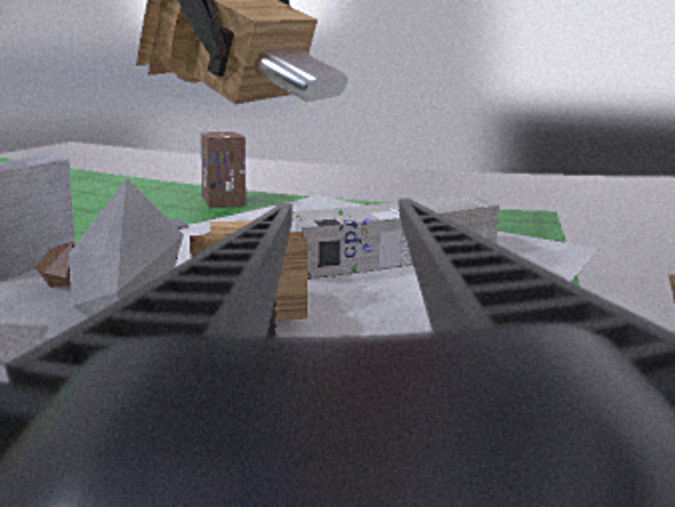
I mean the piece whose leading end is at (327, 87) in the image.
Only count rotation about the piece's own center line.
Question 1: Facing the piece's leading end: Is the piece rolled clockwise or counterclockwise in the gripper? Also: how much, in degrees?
Counterclockwise, 5 degrees
